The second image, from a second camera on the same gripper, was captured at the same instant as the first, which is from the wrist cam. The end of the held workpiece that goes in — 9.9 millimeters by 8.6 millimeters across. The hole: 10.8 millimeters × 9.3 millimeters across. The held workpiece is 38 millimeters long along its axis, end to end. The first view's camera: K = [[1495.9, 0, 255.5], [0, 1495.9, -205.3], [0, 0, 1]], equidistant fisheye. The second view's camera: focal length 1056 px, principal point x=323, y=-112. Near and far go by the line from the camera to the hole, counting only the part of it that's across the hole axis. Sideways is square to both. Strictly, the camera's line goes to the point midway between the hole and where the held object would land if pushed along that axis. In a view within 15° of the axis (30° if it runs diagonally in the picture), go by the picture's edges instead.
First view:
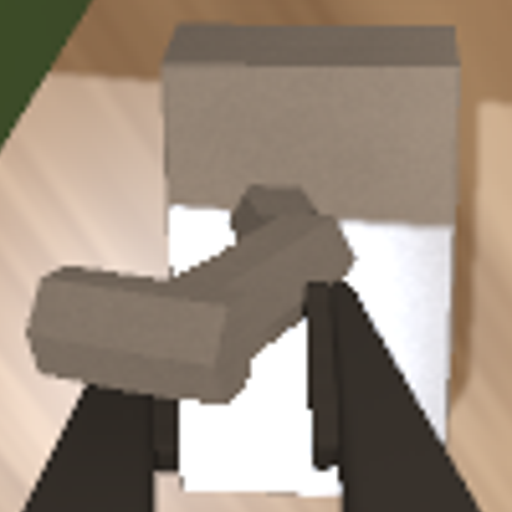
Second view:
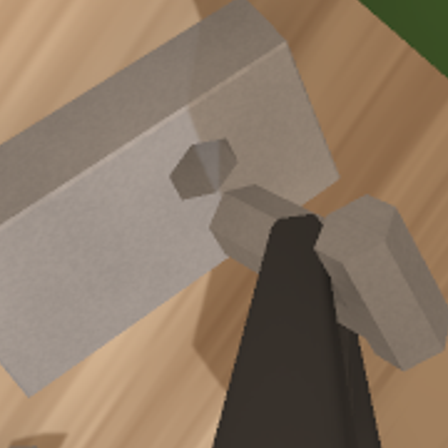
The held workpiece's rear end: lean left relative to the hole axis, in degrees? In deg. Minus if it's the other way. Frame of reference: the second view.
-15

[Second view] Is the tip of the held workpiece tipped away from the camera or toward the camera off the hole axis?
Away

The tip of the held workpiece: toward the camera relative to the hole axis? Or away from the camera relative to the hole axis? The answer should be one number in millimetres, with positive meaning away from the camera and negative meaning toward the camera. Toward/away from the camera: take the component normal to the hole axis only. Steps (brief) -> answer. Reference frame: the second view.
The second view: tip at x=237, y=217, hole at x=204, y=169
The first view: tip at x=312, y=253, hole at x=276, y=225
Let g be the gap along the axis, d the offset away from the second view's camera, and s the offset to the right in the second view
s ≈ -0.2 mm
In the second view it looks 8.0 mm out along the axis: 0.73 g + 0.68 d = 8.0
In the first view it looks 4.1 mm across the axis (right is positive): 0.97 d - 0.25 s = 4.1
Solving: g = 7.1 mm, d = 4.2 mm
So: 4.2

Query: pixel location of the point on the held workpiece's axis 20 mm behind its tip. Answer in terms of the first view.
x=240, y=301

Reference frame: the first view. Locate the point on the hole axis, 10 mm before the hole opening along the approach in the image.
x=269, y=268

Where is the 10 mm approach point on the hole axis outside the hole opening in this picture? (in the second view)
x=236, y=214

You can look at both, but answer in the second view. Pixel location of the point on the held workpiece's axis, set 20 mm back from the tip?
x=325, y=265

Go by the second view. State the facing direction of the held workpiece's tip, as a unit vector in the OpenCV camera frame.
[-0.60, -0.04, 0.80]

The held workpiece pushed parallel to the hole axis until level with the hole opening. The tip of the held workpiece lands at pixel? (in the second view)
x=215, y=186

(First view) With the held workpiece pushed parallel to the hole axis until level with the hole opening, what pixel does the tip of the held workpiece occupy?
x=315, y=223

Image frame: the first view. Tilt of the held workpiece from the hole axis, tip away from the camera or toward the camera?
Away

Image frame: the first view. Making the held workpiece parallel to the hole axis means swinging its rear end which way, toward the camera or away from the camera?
Away
